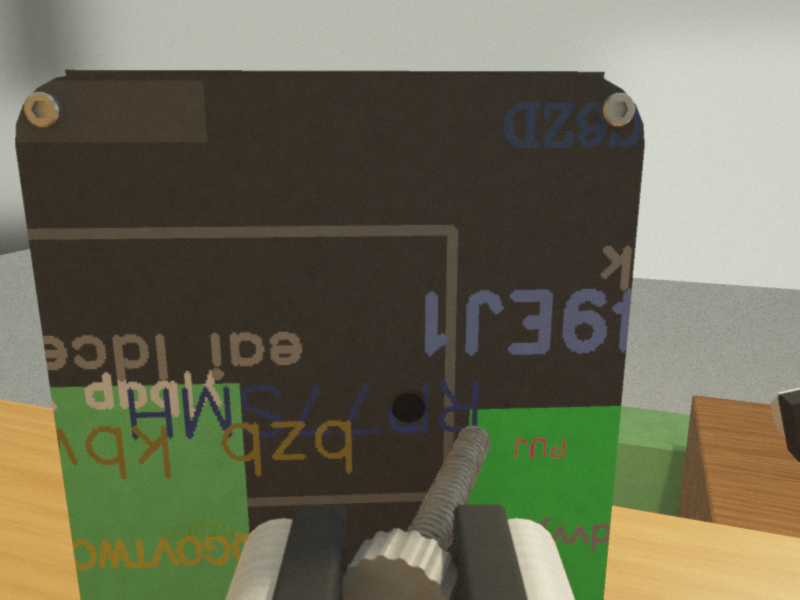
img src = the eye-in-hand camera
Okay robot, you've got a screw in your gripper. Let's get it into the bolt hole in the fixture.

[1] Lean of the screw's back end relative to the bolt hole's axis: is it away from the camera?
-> no

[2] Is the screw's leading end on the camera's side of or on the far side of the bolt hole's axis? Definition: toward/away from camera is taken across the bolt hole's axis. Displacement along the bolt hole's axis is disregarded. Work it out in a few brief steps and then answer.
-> Tip at (474, 440), bolt hole at (409, 410)
Gap along the axis ≈ 7.0 mm
Pushed straight in, it lands at (468, 423)
Its miss has a component of 27.0 px away from the camera
Scale that way ≈ 4.9 px/mm
Offset = 27.0 / 4.9 = 5.5 mm
Answer: far side

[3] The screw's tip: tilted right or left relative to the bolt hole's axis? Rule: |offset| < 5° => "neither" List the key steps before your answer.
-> Tip at (474, 440)
30 mm back along its center line: (429, 535)
If it were straight, that would be at (510, 541)
The difference has a component of 76.6 px left
At about 7.31 px/mm, that's 76.6 / 7.31 = 10.5 mm
Its back end leans asin(10.5 / 30) = 20° that way, so its tip points right
Answer: right
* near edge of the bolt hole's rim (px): (404, 395)
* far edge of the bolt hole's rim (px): (413, 425)
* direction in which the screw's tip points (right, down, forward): [0.31, -0.25, 0.92]
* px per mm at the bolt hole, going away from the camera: 5.0
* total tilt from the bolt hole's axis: 21°
